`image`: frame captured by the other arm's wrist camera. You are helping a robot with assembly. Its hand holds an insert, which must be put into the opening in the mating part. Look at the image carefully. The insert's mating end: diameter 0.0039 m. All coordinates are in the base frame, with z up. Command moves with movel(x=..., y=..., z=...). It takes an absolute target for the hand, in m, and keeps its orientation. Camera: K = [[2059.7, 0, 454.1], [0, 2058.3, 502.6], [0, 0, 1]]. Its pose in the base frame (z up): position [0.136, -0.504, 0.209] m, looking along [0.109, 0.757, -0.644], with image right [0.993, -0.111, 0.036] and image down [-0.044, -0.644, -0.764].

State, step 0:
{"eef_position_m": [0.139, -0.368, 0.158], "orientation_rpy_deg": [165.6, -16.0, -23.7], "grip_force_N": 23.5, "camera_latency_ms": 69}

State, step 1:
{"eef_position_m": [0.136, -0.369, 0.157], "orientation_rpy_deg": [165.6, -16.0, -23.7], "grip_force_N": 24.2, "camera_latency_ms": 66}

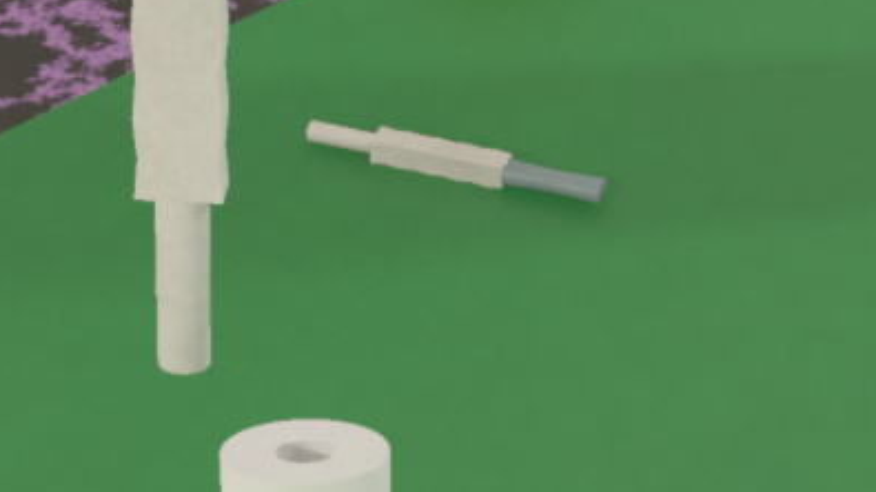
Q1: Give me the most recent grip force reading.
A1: 24.2 N
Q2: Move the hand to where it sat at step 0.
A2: movel(x=0.139, y=-0.368, z=0.158)
